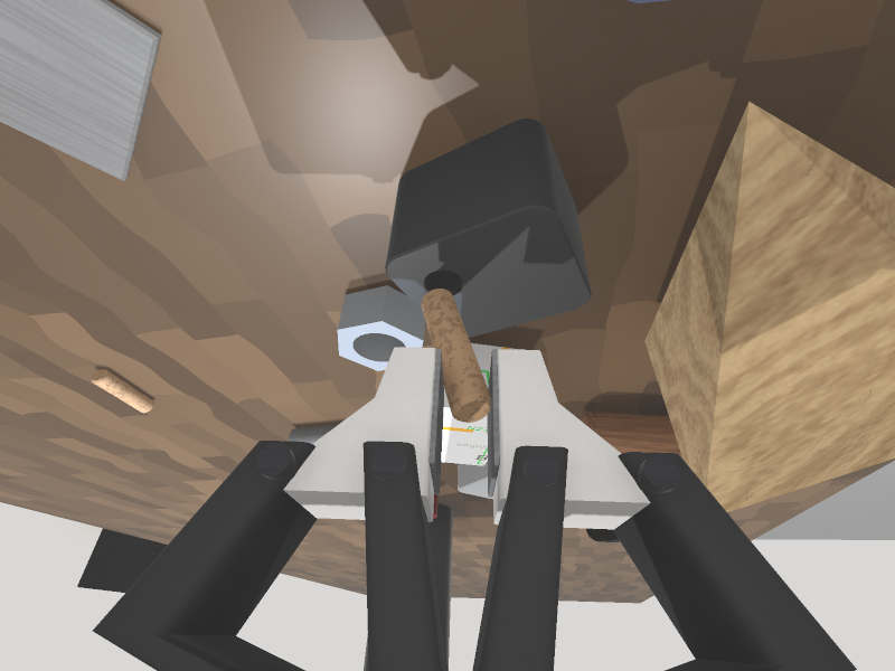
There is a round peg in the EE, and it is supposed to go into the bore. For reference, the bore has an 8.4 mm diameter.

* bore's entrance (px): (443, 283)
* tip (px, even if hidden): (436, 299)
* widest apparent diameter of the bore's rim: 40 px
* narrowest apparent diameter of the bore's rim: 26 px
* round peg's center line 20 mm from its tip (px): (458, 366)
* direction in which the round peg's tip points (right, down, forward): [-0.21, -0.65, 0.73]
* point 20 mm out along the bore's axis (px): (438, 367)
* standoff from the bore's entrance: 2.0 mm
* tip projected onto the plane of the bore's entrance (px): (437, 292)
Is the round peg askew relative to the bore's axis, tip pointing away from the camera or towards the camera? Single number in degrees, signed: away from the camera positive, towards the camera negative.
15
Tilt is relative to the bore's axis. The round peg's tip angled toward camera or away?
away
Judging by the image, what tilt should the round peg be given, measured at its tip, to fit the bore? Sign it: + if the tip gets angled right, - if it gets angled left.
14°
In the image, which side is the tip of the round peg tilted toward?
Left
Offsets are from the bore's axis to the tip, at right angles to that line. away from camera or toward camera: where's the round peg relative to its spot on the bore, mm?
away from camera, 3.0 mm
